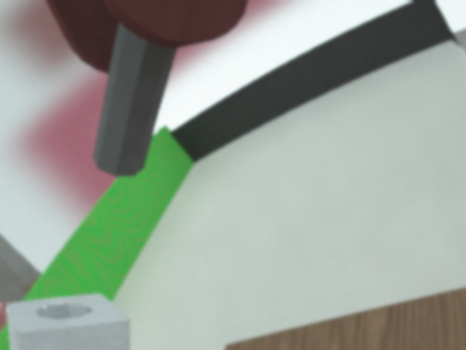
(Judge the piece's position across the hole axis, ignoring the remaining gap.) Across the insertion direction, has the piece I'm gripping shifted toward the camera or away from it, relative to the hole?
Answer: It has shifted away from the camera.

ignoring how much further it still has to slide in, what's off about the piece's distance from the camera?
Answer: it's too far

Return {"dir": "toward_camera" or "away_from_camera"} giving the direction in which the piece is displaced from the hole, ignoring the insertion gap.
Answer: {"dir": "away_from_camera"}

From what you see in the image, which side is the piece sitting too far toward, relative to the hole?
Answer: The right

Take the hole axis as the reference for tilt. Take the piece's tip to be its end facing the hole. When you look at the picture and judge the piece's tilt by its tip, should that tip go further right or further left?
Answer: The tip should go further right.

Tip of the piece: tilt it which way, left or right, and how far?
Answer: 8° to the right

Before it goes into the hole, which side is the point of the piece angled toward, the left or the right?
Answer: It's angled toward the left.

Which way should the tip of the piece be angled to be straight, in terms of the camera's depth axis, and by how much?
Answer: Toward the camera, 34°

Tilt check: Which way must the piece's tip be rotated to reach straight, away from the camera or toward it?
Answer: The tip must be rotated 34° toward the camera.

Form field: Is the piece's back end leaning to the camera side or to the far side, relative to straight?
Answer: The back end leans 34° to the camera side.
